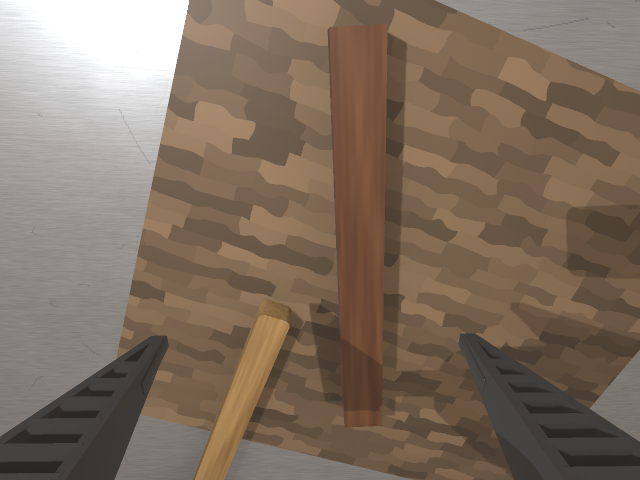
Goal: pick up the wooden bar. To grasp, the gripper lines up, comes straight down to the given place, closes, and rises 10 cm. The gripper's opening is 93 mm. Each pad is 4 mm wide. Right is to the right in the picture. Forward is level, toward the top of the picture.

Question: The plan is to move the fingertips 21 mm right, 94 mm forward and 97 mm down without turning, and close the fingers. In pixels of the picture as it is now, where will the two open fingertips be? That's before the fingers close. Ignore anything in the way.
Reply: [255, 26] and [466, 27]

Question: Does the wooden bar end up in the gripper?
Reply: Yes
